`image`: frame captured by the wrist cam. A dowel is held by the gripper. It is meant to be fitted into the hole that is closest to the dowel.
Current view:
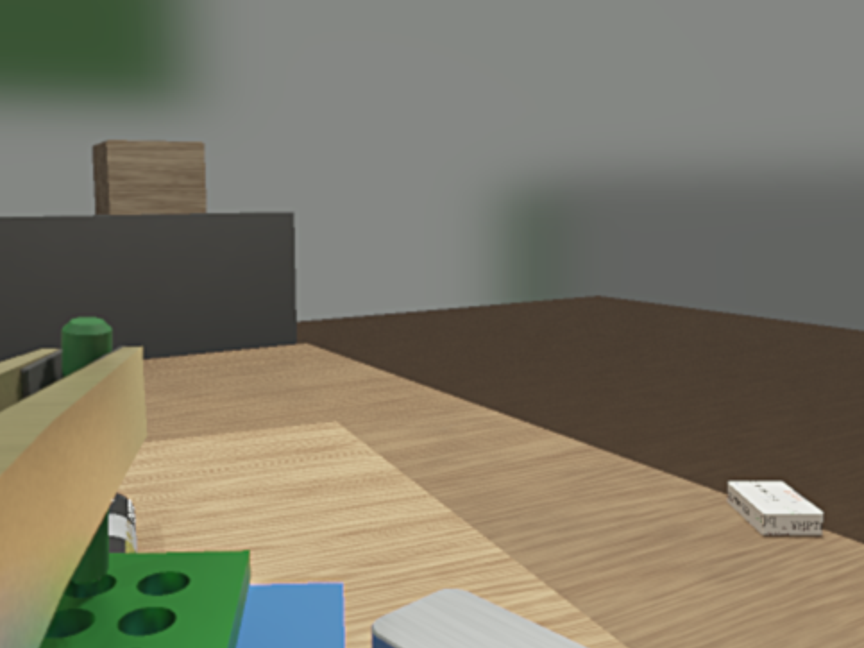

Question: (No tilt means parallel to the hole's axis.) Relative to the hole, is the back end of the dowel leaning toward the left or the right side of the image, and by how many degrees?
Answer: Toward the right side, 3 degrees

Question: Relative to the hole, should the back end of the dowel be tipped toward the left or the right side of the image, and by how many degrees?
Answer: Toward the left side, 3 degrees

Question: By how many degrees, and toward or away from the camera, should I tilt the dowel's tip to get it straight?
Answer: 6 degrees, toward the camera.
